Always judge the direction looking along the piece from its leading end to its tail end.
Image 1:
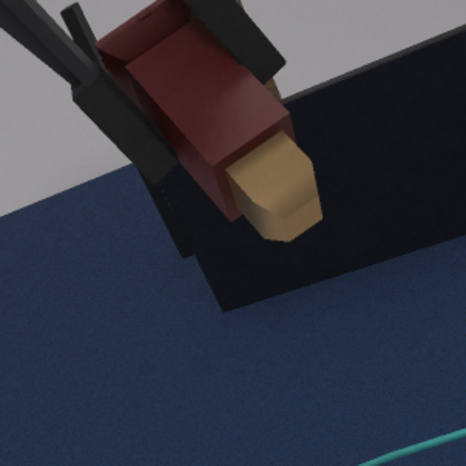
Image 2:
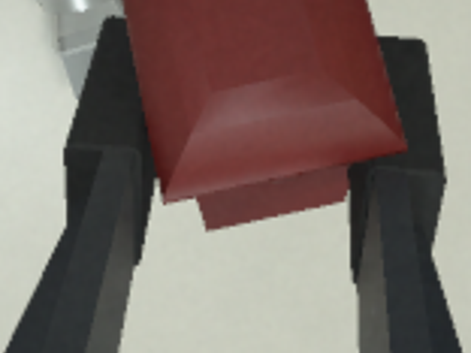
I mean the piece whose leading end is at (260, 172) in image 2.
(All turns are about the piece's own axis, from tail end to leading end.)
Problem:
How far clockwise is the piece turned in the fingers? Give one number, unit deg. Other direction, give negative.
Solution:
17
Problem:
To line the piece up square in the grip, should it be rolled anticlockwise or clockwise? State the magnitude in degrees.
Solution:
17° anticlockwise
